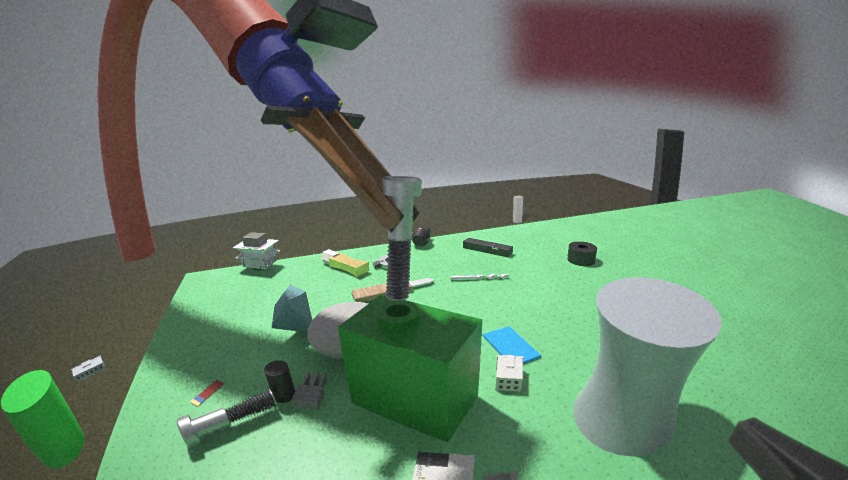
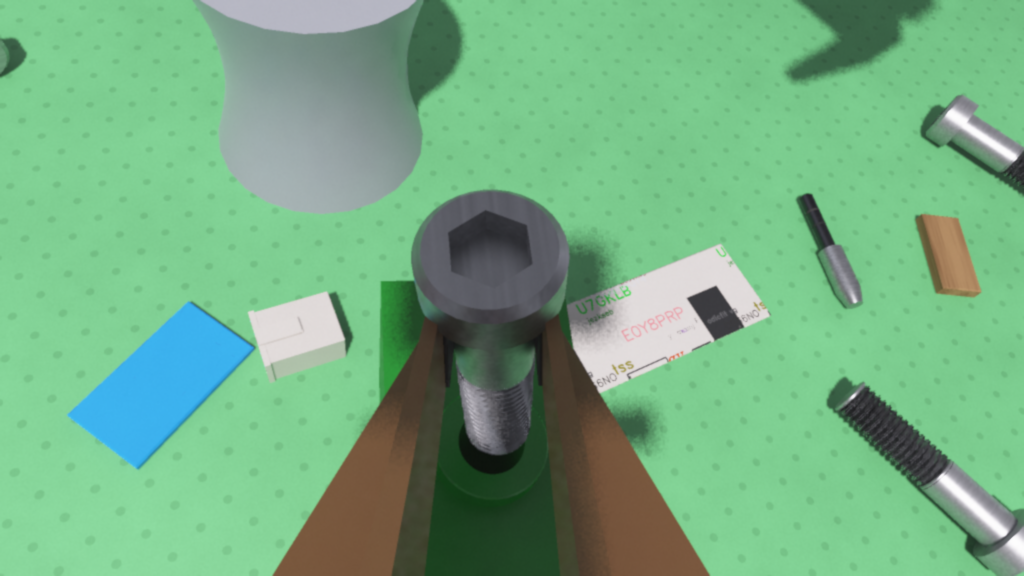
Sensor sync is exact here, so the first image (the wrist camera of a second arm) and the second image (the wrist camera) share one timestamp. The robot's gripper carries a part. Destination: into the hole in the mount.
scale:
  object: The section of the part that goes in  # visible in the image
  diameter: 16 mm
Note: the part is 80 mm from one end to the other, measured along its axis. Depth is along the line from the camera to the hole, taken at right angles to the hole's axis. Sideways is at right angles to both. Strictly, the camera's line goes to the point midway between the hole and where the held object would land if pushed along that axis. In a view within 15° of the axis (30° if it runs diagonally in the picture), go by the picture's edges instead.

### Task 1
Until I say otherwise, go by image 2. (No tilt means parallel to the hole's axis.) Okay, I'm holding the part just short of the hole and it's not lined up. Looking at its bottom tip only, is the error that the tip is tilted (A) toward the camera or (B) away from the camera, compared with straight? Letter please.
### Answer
B
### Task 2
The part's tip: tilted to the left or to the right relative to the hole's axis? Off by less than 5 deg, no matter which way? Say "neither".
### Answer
Right
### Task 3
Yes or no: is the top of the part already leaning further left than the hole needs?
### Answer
yes
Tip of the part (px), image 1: (397, 296)
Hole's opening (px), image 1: (398, 310)
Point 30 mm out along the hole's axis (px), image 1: (395, 271)
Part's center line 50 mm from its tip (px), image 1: (400, 224)
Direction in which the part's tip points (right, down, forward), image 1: [-0.05, 0.97, 0.23]
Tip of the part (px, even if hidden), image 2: (498, 424)
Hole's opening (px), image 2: (491, 441)
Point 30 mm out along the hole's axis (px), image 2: (509, 397)
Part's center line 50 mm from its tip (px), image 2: (494, 334)
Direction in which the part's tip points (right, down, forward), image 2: [0.00, 0.49, 0.87]
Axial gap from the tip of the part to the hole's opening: 11.2 mm
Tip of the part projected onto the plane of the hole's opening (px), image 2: (492, 439)
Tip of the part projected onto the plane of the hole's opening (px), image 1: (398, 310)
